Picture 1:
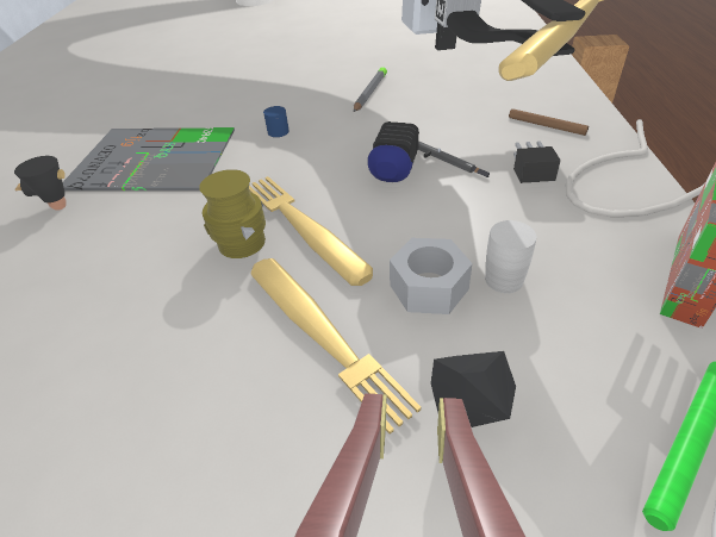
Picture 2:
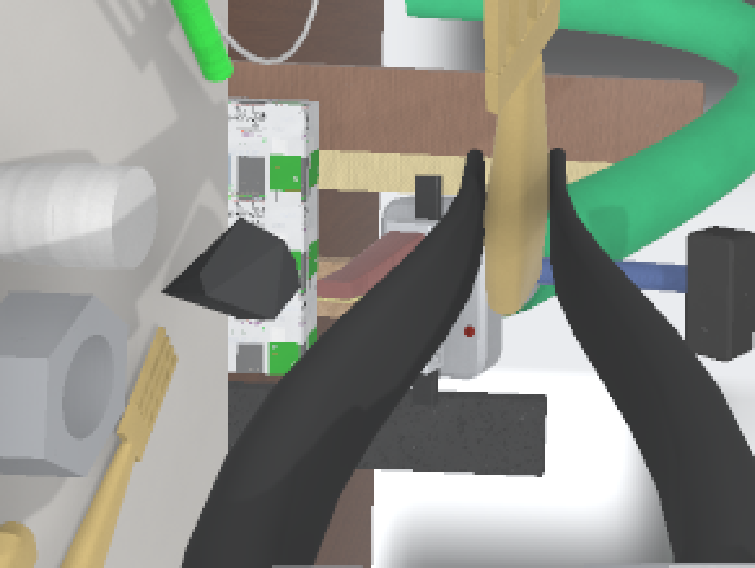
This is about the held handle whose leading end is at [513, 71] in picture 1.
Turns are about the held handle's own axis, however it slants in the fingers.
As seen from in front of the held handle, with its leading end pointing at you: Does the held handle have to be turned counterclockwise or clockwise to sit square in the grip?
Clockwise
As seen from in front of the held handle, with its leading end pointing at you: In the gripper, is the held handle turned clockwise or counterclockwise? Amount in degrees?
29° counterclockwise
